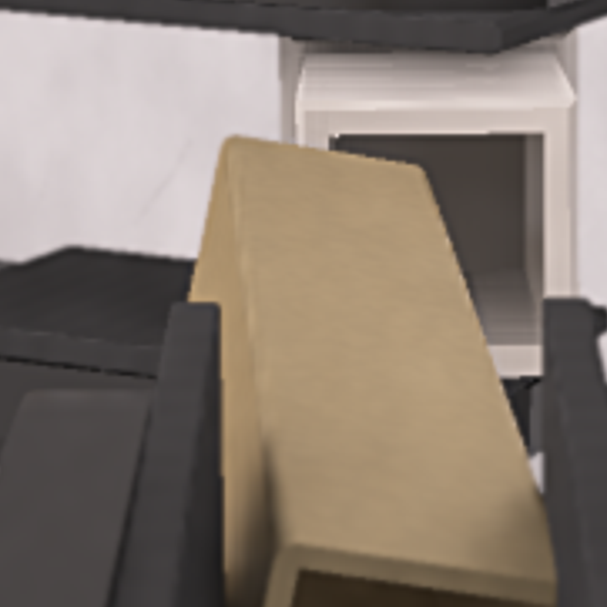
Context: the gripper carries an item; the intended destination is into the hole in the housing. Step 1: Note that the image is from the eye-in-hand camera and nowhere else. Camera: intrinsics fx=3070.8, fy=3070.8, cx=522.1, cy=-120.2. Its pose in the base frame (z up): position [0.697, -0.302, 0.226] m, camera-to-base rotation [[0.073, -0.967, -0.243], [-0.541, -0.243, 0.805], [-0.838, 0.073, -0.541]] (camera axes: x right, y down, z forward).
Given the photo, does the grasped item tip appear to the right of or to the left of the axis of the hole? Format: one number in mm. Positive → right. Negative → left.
-6.3
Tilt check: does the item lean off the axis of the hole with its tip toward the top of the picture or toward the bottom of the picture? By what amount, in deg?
Up, 7 degrees
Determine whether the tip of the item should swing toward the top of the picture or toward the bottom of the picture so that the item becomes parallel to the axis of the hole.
Down
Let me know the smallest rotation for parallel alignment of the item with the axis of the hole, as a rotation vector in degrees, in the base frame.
[-5, 3, 7]
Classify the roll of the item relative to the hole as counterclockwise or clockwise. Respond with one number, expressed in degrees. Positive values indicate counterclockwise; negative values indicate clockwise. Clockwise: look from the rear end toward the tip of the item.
-12
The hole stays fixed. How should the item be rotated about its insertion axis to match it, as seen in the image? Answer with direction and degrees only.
counterclockwise 12 degrees
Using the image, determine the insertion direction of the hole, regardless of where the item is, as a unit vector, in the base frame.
[-0.19, 0.84, -0.50]
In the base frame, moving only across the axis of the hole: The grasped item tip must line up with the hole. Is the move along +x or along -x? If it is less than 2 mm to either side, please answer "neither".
neither
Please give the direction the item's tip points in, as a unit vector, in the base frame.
[-0.07, 0.90, -0.43]
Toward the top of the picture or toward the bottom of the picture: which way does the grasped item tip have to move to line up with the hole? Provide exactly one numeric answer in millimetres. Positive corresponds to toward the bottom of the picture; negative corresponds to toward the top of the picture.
0.2
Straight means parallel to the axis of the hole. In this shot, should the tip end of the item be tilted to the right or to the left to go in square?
It should be tilted to the right.
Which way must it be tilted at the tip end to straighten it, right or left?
right
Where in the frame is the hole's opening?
(437, 240)
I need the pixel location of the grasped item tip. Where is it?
(305, 249)
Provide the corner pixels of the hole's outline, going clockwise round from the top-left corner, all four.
(329, 135), (544, 132), (545, 345), (330, 348)
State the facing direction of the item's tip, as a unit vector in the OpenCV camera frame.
[-0.13, -0.18, 0.97]
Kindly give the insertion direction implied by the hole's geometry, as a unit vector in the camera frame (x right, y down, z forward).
[-0.05, -0.06, 1.00]
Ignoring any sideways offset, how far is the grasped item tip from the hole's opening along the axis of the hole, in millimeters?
Hard to tell when looking along the axis: about 0 to 11 mm. A side view would settle it.
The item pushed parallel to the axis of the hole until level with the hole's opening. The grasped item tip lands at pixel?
(307, 238)
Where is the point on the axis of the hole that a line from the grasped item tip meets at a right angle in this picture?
(438, 251)
